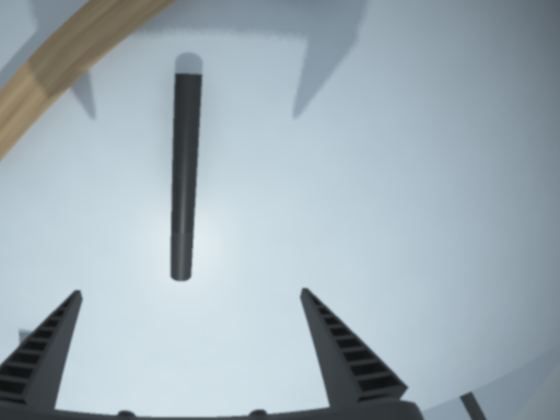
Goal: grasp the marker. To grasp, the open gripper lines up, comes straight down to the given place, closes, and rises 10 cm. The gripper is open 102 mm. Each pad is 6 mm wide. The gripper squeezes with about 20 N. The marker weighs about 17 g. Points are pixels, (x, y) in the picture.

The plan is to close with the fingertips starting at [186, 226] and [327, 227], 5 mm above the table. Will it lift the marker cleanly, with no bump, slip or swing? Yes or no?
No
